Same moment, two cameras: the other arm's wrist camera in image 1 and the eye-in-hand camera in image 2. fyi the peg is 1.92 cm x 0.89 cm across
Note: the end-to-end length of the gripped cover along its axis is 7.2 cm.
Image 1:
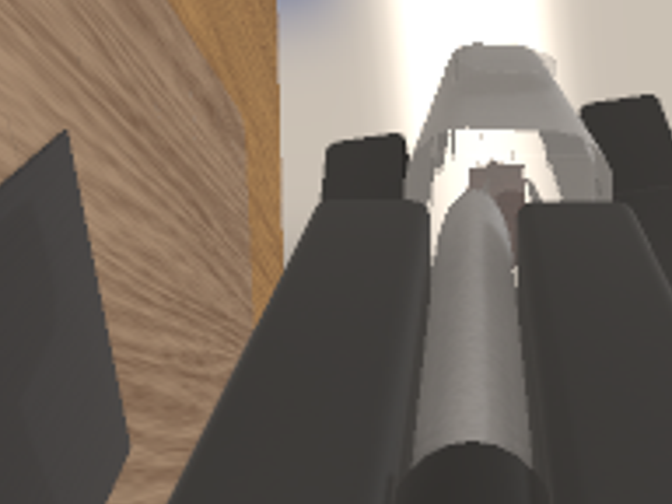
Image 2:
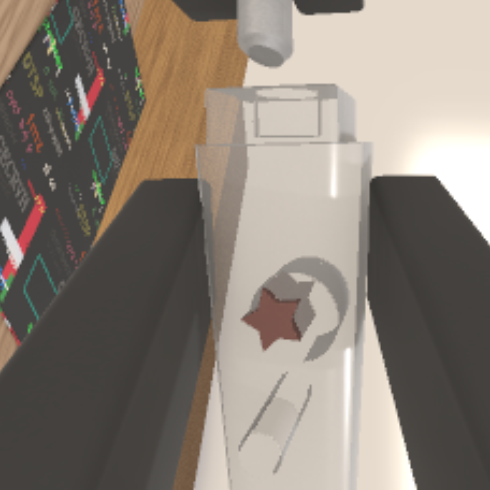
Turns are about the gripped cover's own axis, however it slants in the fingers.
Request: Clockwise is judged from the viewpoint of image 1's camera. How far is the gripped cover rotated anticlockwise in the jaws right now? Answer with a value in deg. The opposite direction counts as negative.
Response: -11

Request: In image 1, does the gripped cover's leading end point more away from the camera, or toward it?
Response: toward

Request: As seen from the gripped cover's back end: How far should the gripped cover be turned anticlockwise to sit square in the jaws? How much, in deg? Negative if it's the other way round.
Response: -11

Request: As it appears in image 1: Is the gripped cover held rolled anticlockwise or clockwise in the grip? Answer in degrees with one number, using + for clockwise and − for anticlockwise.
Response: +11
